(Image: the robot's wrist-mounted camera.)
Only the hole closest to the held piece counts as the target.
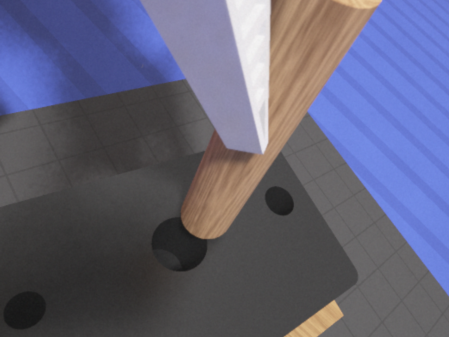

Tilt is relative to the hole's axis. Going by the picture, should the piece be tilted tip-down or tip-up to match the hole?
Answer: tip-down
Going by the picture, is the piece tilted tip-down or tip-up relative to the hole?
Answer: tip-up
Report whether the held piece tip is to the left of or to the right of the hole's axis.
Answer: Right
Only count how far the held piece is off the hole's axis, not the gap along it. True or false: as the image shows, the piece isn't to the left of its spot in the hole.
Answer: True
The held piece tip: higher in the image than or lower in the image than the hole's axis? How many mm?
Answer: Higher, 12.3 mm
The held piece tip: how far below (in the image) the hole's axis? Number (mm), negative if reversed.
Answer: -12.3
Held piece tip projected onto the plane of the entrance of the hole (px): [204, 217]
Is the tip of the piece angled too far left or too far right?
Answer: Too far right
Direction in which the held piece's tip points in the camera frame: [-0.36, 0.58, 0.73]
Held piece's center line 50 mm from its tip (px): [246, 141]
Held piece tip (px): [206, 214]
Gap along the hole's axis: 2.7 mm
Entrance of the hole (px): [180, 243]
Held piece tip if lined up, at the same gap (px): [182, 240]
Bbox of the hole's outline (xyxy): [151, 217, 207, 271]
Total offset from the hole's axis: 14.5 mm
